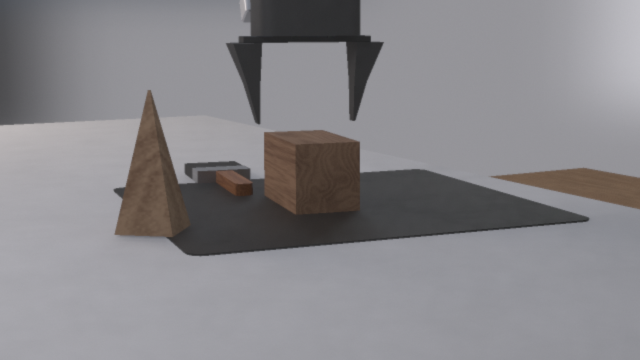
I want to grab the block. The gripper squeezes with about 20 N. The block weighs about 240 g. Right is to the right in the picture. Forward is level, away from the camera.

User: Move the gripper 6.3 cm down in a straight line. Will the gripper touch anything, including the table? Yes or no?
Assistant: No
